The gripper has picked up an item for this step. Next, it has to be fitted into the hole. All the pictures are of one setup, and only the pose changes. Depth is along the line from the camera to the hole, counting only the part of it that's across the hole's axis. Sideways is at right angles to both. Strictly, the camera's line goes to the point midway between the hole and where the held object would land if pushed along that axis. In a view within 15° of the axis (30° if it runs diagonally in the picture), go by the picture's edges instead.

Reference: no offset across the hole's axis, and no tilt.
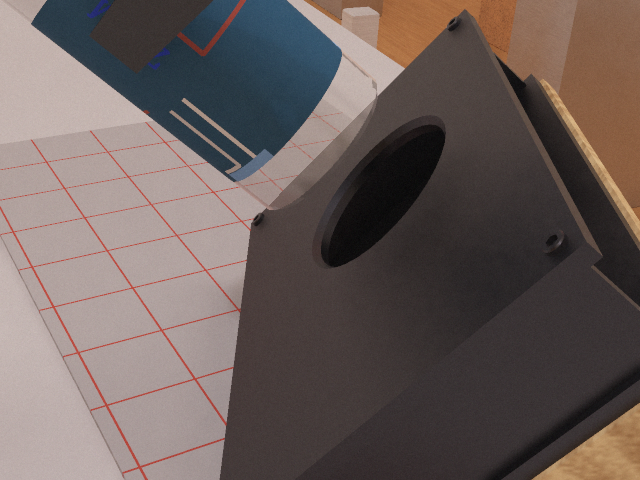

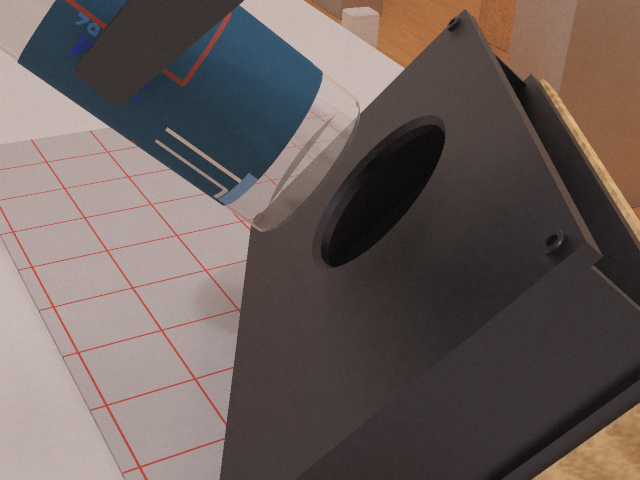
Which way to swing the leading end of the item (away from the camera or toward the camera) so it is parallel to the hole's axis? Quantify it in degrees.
away, 1°
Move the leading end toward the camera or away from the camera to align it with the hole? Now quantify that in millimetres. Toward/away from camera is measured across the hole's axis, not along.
toward, 3.4 mm
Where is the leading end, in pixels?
(311, 167)
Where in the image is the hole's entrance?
(375, 190)
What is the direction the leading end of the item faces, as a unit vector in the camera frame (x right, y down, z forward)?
[0.77, 0.55, 0.32]
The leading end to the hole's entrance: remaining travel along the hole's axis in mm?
19.1 mm

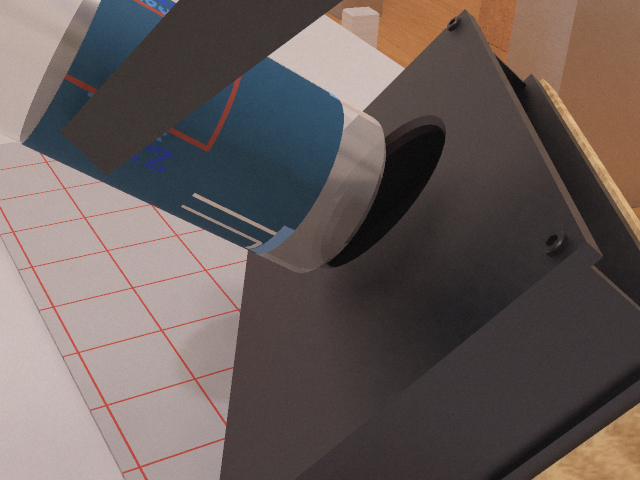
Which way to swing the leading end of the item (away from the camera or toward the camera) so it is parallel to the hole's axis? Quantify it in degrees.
toward, 6°
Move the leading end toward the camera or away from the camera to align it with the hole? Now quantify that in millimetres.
away, 11.3 mm
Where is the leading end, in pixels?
(336, 196)
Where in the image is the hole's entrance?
(375, 190)
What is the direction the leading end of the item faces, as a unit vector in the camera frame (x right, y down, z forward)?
[0.81, 0.40, 0.42]
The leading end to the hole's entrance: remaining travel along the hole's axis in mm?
12.2 mm

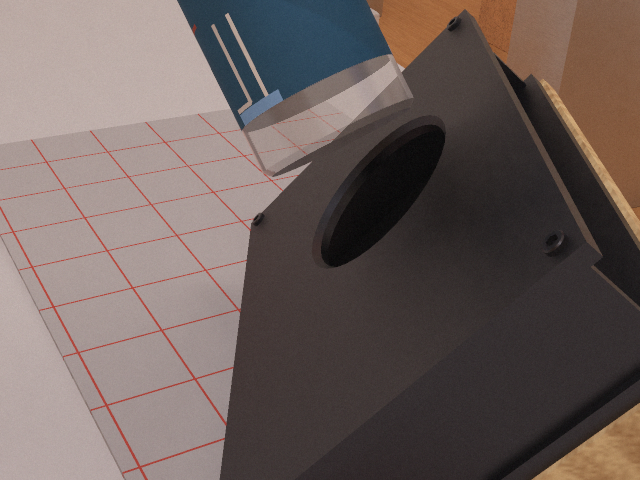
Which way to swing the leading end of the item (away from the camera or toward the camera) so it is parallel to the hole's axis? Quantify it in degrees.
away, 21°
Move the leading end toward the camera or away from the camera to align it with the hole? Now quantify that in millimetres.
away, 2.0 mm
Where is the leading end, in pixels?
(341, 142)
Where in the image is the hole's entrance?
(375, 190)
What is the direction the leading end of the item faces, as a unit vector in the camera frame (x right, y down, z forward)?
[0.44, 0.90, 0.03]
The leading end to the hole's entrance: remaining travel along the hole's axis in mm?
18.4 mm

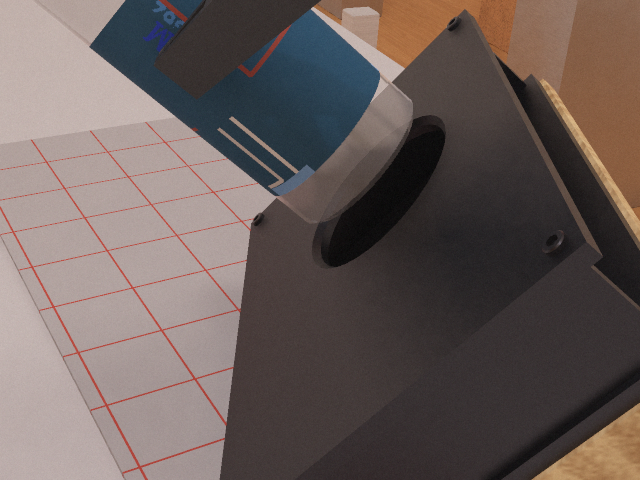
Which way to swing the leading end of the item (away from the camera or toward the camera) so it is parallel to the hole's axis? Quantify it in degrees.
away, 2°
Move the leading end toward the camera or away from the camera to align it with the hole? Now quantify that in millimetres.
toward, 8.5 mm
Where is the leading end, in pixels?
(361, 163)
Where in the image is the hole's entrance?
(375, 190)
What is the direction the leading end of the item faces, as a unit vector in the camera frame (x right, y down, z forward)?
[0.74, 0.59, 0.31]
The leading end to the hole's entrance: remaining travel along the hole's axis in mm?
5.9 mm
